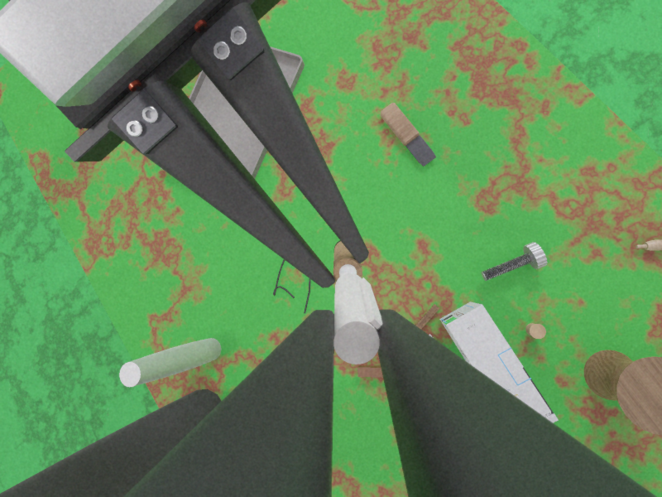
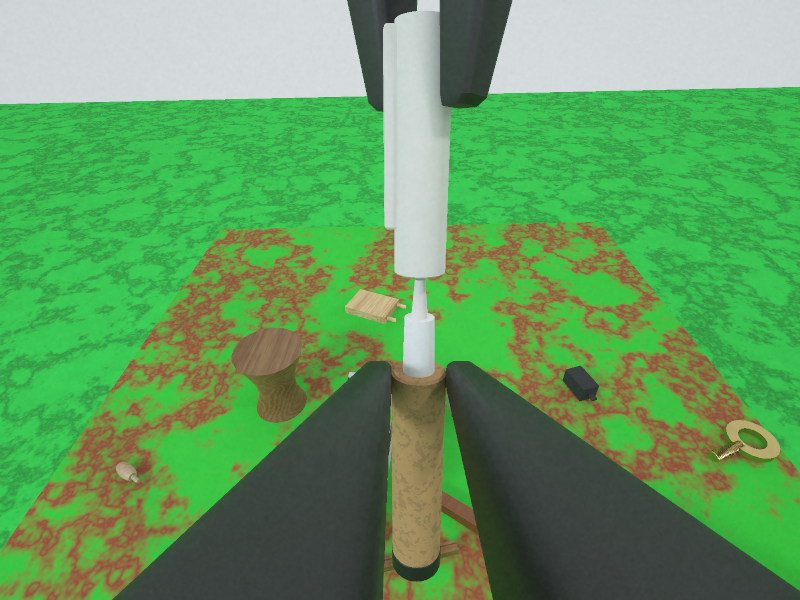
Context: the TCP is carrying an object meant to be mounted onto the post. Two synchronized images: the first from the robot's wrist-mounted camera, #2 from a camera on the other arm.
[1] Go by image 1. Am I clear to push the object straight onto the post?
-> Yes. It's lined up and straight, so push it straight on.

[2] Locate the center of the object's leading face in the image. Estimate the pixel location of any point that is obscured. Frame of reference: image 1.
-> (349,287)

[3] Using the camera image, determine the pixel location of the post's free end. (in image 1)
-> (349,286)

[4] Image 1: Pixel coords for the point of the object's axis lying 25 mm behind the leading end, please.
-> (352,308)

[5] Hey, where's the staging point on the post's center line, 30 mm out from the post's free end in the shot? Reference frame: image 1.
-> (352,311)

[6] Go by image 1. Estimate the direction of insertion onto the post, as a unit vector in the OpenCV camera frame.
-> [0.02, -0.17, 0.99]

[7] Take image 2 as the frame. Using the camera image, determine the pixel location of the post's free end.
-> (420,279)

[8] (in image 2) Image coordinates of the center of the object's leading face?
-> (419,272)

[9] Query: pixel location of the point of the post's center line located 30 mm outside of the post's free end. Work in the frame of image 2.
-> (422,146)

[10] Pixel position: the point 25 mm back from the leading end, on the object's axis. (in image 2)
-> (421,162)

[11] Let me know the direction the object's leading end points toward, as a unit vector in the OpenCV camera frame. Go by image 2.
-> [0.00, 0.95, 0.31]

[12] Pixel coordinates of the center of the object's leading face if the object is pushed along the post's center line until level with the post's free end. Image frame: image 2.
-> (419,279)

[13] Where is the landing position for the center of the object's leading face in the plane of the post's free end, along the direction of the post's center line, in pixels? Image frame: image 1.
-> (349,286)

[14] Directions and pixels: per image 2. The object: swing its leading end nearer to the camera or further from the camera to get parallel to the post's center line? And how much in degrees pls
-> 0.3° further
